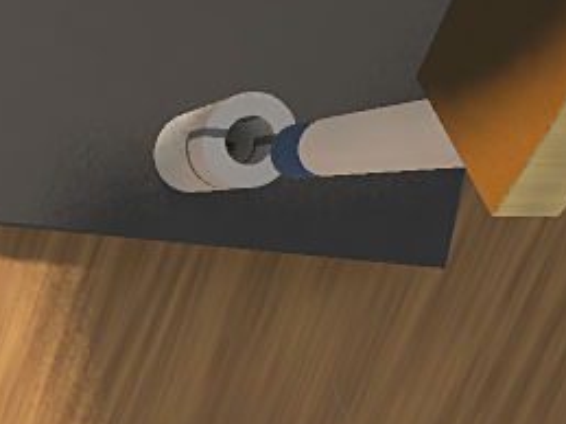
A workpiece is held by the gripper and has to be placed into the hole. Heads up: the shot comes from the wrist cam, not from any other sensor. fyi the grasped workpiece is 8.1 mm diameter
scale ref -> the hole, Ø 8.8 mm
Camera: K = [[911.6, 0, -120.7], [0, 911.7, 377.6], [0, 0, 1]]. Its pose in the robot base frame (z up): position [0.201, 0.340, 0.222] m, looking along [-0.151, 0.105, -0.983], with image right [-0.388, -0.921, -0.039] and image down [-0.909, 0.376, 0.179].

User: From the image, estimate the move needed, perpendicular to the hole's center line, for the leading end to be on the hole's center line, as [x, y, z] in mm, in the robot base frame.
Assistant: [2.6, -2.5, 0.0]
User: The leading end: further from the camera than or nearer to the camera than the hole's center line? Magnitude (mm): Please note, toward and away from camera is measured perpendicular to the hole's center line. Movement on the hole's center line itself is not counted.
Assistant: Nearer, 2 mm
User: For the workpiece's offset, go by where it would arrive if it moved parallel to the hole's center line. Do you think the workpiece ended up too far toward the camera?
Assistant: Yes
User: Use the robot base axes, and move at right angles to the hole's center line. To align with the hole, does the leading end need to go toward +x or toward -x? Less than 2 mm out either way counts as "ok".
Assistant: +x
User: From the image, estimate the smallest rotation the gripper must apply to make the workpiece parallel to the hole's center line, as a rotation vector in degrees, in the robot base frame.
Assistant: [-3, 2, 0]
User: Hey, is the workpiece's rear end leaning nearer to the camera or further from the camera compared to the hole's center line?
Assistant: Further
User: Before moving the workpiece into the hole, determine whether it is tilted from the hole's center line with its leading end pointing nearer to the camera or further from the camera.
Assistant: Nearer
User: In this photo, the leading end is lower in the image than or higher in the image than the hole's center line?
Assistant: Lower
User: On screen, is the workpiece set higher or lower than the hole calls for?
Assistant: lower
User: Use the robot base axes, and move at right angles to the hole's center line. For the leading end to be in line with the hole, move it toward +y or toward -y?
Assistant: -y
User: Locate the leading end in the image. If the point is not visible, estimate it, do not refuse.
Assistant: (293, 151)
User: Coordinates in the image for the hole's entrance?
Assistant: (249, 140)
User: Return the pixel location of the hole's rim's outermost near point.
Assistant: (225, 144)
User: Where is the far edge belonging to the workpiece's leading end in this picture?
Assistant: (312, 147)
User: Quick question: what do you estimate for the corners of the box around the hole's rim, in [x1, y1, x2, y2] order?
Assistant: [225, 115, 274, 165]
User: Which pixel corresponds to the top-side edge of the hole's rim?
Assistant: (247, 115)
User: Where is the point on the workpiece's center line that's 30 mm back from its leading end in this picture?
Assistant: (405, 137)
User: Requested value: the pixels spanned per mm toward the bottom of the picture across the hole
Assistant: 5.7
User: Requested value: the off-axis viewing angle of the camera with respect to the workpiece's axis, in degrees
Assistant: 24.9°
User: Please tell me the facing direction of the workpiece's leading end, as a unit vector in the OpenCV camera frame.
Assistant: [-0.02, -0.19, 0.98]
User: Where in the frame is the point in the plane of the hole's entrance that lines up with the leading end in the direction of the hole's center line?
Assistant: (241, 159)
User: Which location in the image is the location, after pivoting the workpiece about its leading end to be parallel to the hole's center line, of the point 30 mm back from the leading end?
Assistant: (391, 135)
